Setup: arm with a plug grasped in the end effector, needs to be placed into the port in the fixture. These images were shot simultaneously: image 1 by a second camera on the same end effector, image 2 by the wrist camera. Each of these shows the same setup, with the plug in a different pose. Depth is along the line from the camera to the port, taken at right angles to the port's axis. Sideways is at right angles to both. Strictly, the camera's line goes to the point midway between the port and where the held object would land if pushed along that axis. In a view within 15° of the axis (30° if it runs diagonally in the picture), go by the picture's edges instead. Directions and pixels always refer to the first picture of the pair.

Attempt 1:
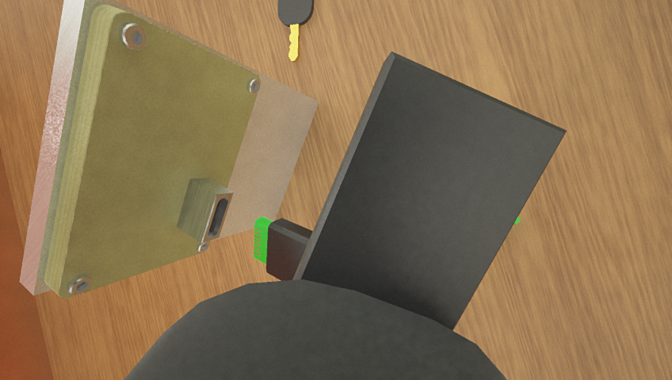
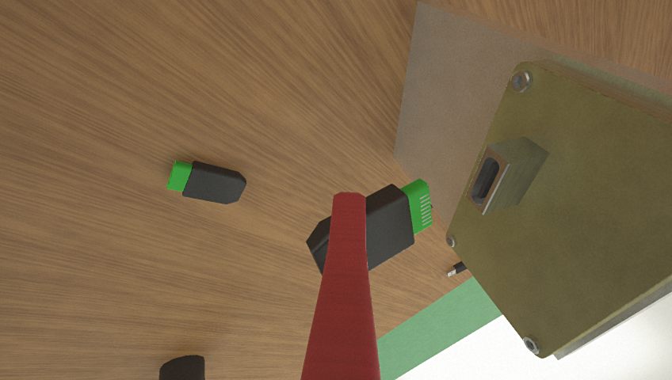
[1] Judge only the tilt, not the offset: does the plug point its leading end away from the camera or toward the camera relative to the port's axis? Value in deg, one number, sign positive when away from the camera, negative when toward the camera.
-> 12
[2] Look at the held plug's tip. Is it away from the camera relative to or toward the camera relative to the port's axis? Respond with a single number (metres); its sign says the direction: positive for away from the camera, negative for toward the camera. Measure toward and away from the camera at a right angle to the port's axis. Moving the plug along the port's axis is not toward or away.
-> -0.0011
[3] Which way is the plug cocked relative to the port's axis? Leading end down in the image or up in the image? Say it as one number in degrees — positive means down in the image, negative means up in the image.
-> 4
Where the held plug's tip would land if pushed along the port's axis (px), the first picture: [219, 213]
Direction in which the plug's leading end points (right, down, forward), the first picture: [-0.84, -0.27, 0.47]
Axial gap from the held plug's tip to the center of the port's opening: 0.0222 m

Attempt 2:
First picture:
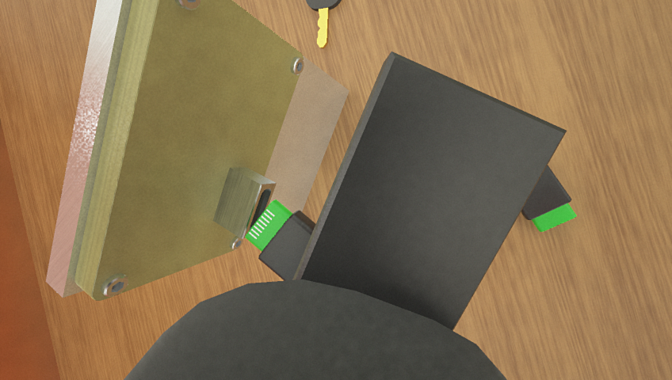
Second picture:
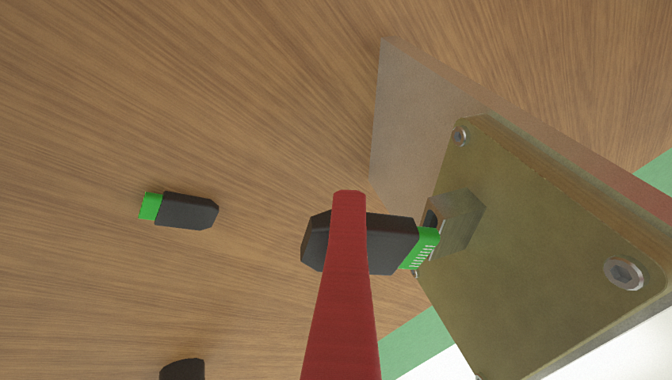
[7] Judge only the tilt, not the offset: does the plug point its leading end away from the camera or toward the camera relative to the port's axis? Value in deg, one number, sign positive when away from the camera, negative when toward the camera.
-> -18
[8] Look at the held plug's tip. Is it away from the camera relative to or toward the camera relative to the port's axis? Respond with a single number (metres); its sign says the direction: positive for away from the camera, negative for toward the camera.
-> -0.0057
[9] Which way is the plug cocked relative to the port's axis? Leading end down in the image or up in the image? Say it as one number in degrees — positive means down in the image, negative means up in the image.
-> -10
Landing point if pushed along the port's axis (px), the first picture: [250, 212]
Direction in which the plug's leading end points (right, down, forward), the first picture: [-0.77, -0.64, 0.03]
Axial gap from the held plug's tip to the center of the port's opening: 0.0049 m
